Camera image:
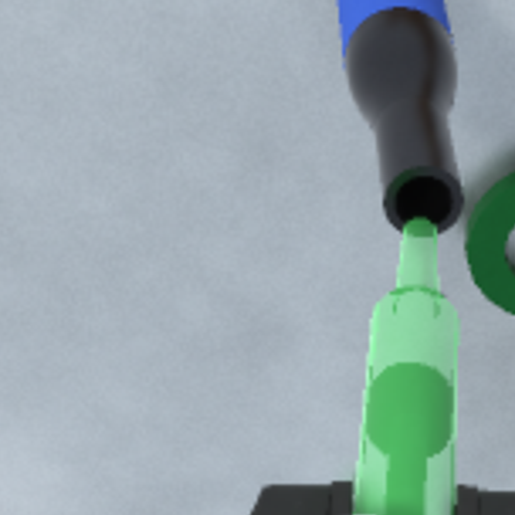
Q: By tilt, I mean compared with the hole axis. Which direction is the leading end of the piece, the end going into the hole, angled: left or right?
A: right

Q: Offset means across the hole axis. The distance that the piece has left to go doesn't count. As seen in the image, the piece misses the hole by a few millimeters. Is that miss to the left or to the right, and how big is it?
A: To the left, 1.1 mm

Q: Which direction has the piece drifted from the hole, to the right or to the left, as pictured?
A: It has drifted to the left.

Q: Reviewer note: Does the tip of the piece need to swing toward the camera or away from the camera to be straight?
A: The tip needs to swing 2° toward the camera.

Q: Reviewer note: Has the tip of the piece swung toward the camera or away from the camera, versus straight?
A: The tip has swung 2° away from the camera.

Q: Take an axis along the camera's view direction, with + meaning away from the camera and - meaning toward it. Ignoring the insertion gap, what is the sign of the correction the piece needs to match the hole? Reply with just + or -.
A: -

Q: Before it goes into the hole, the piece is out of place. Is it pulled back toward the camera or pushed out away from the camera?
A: Pushed out

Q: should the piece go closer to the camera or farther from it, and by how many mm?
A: closer to the camera, 3.0 mm
